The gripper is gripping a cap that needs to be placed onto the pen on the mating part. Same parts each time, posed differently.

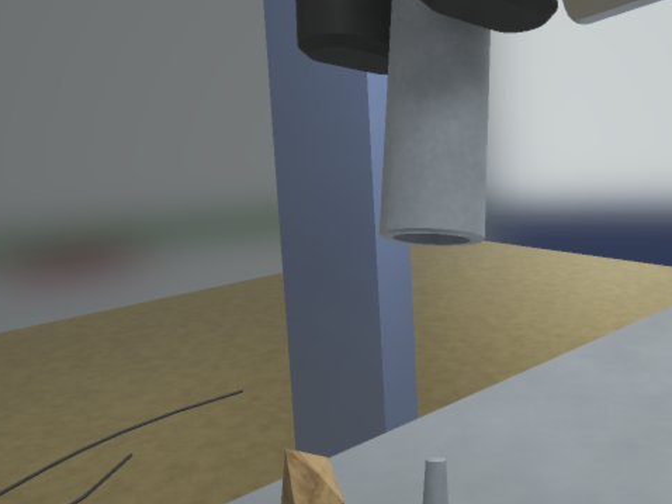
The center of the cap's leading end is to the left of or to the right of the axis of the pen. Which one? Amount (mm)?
0 mm

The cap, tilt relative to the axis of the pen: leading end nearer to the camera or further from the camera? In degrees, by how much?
nearer, 3°
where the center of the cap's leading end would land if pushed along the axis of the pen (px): (431, 460)

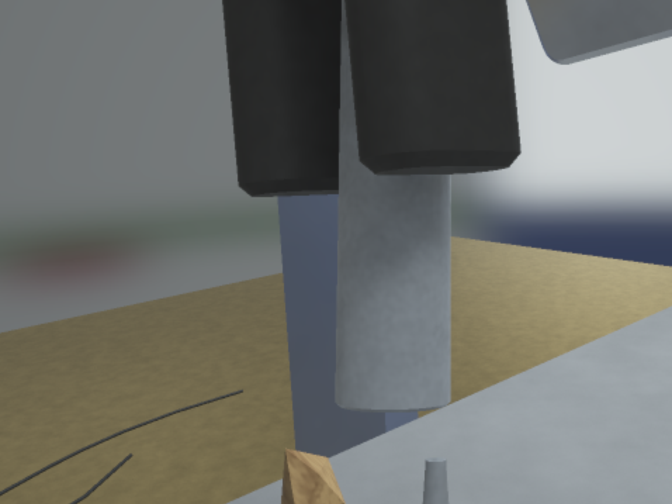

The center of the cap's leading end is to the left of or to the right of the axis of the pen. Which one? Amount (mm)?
left, 4 mm

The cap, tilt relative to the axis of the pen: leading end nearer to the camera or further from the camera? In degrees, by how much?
0°
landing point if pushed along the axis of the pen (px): (392, 470)

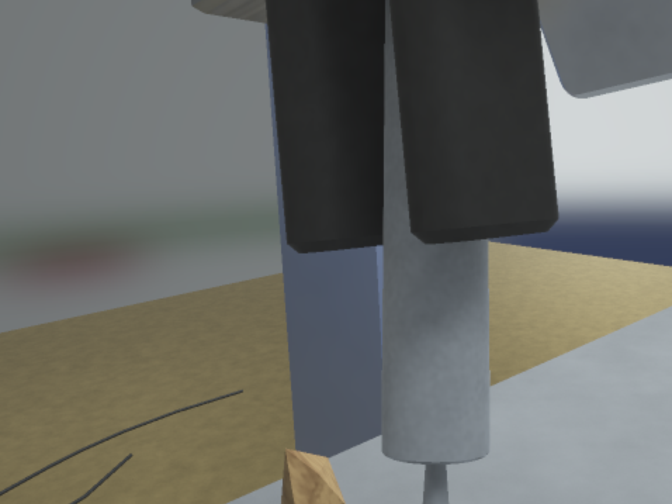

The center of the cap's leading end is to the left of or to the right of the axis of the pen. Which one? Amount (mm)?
0 mm

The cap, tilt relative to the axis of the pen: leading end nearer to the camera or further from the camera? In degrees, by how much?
0°
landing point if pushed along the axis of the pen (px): (435, 459)

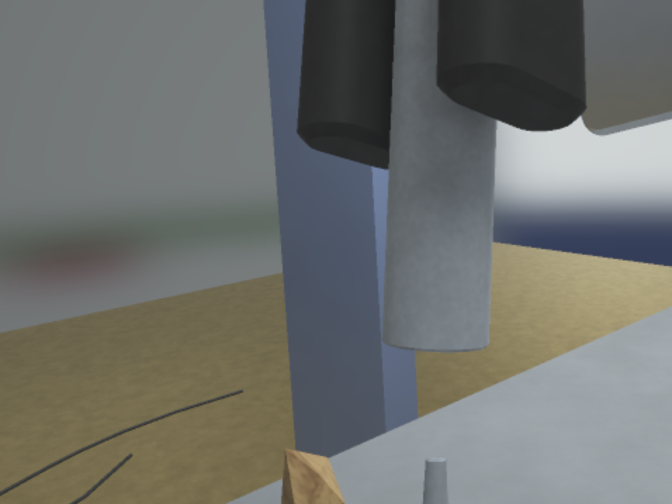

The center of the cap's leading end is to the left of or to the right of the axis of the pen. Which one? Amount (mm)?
0 mm

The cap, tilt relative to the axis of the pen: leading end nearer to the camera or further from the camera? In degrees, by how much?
further, 5°
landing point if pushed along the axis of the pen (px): (435, 459)

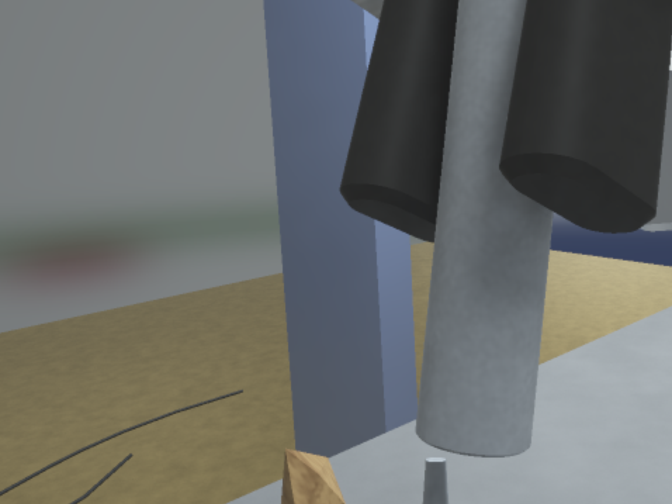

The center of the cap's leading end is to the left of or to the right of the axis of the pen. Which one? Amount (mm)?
right, 4 mm

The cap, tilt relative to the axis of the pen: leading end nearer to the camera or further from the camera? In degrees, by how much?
further, 5°
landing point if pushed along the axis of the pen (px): (472, 470)

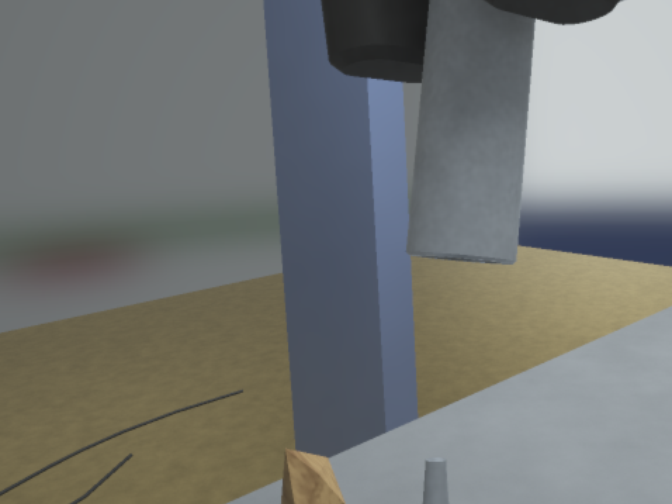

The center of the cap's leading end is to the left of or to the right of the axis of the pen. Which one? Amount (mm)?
right, 3 mm

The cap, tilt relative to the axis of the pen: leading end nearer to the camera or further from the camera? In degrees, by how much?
further, 1°
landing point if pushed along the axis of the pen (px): (461, 467)

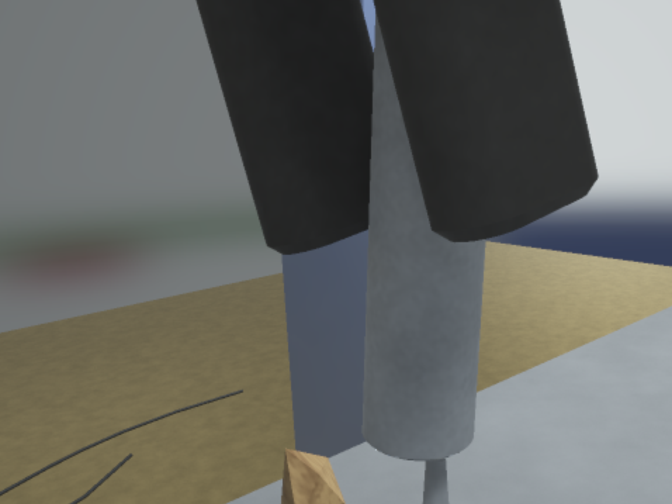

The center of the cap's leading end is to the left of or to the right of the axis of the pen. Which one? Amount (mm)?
left, 2 mm

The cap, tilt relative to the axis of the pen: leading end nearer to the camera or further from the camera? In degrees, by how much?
further, 17°
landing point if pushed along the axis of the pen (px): (417, 464)

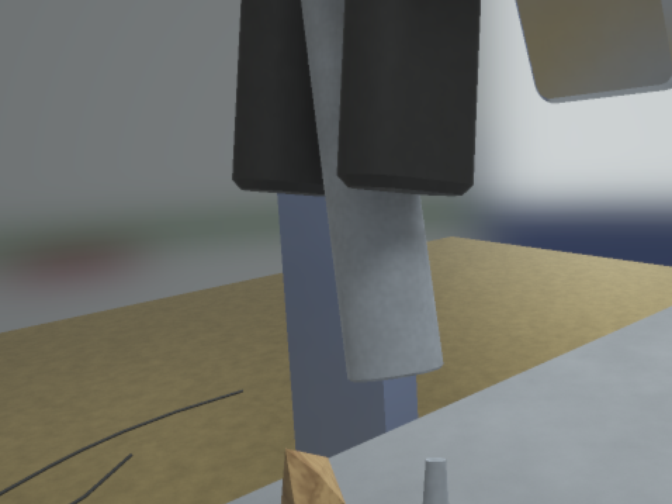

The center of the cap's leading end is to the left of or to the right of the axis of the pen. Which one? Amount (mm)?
left, 4 mm

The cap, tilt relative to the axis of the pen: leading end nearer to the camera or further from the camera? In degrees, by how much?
0°
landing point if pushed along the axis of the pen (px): (395, 442)
